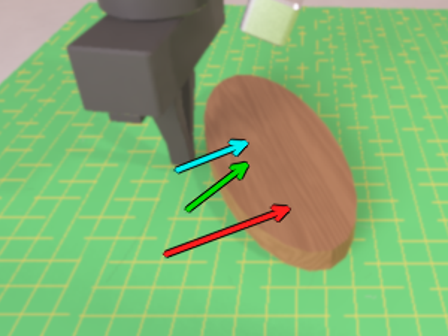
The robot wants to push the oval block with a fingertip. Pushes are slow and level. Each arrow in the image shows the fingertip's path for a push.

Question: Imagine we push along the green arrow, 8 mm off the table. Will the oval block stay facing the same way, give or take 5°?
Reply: Yes
